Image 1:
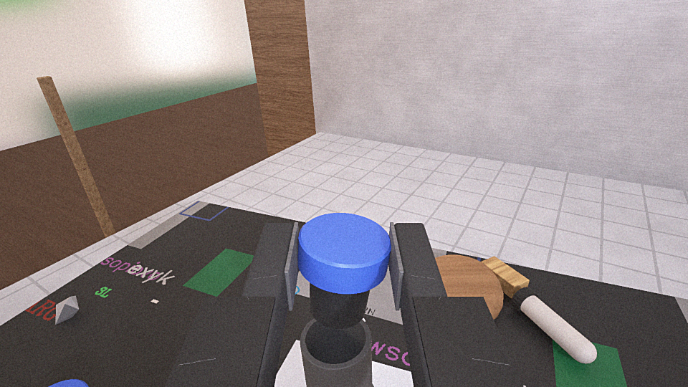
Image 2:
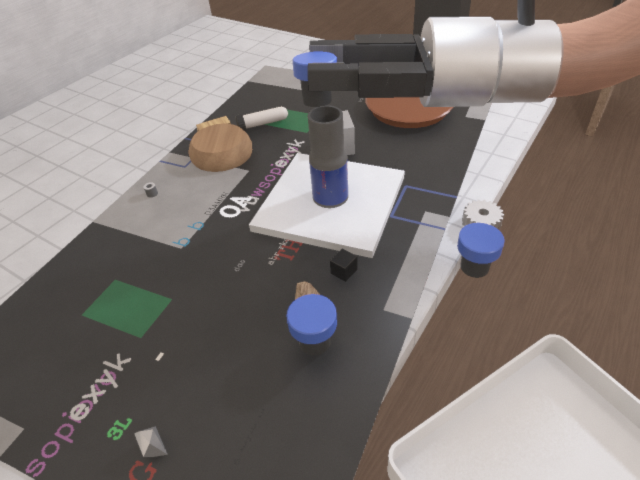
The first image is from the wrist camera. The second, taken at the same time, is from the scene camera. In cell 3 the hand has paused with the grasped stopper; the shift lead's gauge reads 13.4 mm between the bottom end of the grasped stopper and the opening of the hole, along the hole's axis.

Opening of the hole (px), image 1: [335, 337]
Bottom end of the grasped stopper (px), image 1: [337, 306]
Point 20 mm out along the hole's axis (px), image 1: [333, 307]
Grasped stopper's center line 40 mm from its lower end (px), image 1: [345, 239]
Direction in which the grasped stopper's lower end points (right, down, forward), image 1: [-0.09, 0.88, 0.47]
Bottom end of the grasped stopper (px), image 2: [317, 101]
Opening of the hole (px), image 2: [325, 114]
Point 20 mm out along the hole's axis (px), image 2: [324, 95]
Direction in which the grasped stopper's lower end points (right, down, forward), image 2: [0.05, 0.81, 0.59]
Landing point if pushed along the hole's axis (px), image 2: [318, 113]
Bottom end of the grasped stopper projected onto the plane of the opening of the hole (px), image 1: [338, 325]
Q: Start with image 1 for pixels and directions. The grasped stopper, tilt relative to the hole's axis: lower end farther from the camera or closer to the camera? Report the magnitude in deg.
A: Farther, 0.8 deg
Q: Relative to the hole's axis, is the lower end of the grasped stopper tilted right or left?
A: Left
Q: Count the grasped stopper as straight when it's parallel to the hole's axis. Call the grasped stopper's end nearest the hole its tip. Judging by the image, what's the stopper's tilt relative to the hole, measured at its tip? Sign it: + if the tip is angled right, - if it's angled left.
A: -8.1°
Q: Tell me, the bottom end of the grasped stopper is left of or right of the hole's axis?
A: Right
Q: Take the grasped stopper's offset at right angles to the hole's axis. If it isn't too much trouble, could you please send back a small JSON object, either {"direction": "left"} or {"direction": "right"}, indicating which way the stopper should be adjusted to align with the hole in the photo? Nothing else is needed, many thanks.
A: {"direction": "left"}
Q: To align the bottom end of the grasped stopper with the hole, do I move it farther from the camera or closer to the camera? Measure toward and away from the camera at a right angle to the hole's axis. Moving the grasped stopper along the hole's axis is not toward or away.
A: Closer
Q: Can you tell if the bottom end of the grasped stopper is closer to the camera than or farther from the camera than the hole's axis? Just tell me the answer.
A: Farther
